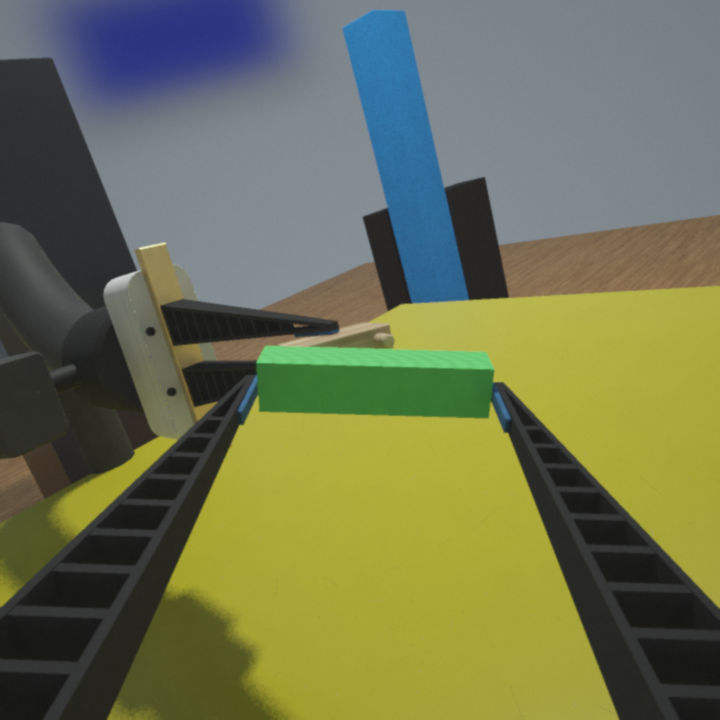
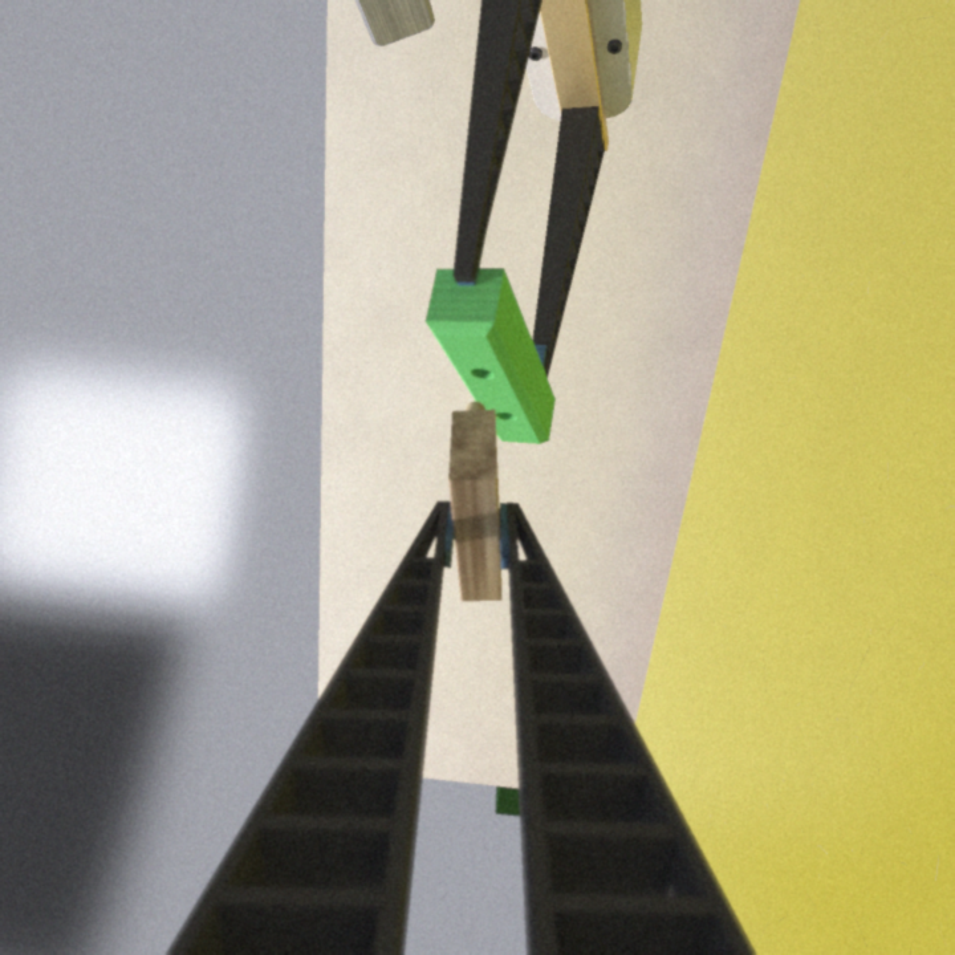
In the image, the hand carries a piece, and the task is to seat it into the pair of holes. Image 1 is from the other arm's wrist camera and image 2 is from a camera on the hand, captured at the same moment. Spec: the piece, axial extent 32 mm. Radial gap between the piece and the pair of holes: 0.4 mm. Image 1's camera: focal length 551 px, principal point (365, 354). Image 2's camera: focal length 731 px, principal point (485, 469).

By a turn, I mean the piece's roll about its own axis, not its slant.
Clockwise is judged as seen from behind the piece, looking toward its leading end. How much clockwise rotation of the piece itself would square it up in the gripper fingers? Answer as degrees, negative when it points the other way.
4
